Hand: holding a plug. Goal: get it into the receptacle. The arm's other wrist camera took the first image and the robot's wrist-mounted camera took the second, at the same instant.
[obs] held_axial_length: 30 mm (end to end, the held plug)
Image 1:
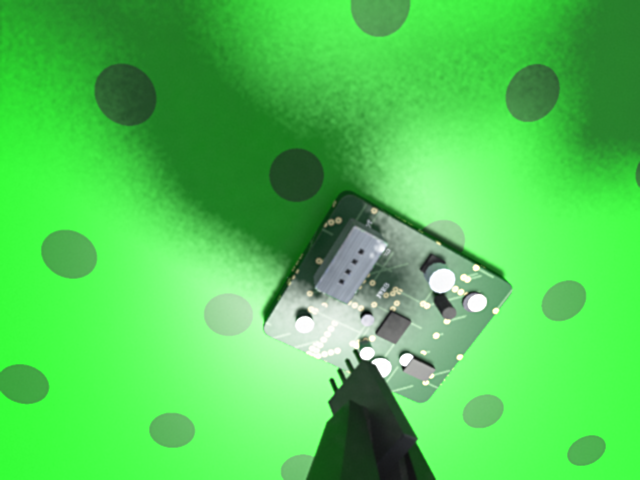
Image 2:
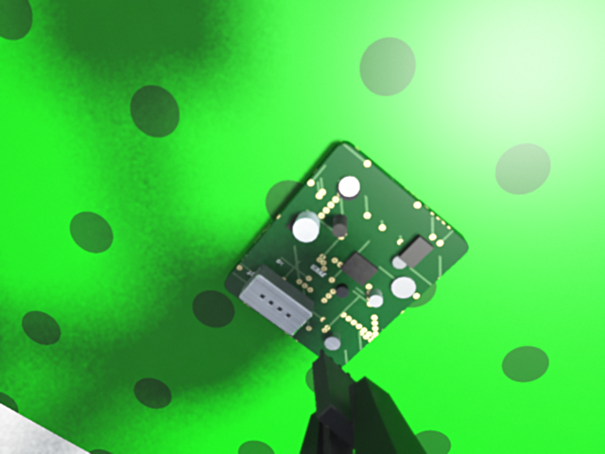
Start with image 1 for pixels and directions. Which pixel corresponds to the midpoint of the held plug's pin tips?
(343, 364)
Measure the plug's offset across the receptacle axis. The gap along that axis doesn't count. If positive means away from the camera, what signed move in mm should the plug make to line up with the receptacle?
-18.7 mm
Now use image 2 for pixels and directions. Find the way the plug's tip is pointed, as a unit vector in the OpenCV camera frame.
[-0.02, -0.20, 0.98]
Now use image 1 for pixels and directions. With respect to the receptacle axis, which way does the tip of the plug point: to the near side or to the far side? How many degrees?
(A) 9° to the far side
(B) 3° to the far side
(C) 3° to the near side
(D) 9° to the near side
D
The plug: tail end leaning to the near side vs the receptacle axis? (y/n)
no
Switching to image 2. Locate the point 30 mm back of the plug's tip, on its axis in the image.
(347, 431)
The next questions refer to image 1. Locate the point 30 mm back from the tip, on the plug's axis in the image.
(388, 460)
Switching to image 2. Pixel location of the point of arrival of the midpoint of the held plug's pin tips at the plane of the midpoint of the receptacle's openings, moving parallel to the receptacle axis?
(336, 328)
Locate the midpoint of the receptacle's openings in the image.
(275, 306)
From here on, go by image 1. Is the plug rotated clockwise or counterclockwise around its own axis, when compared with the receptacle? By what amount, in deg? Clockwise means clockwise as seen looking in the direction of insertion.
clockwise, 6°
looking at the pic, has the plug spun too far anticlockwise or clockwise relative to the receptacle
clockwise
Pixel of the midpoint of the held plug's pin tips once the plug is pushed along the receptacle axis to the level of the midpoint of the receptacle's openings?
(335, 330)
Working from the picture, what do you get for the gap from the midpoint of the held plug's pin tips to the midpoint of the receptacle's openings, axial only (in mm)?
16.6 mm
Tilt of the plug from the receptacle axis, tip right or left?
left
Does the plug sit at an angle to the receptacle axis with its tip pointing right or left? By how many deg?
left, 9°
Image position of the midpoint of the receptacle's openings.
(351, 267)
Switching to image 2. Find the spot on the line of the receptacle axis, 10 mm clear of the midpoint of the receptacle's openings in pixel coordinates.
(269, 324)
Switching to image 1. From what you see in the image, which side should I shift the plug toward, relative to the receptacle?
The right
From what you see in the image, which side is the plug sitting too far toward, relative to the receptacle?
The left
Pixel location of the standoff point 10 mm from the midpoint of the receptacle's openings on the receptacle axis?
(357, 282)
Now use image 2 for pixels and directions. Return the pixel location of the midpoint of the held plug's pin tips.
(334, 362)
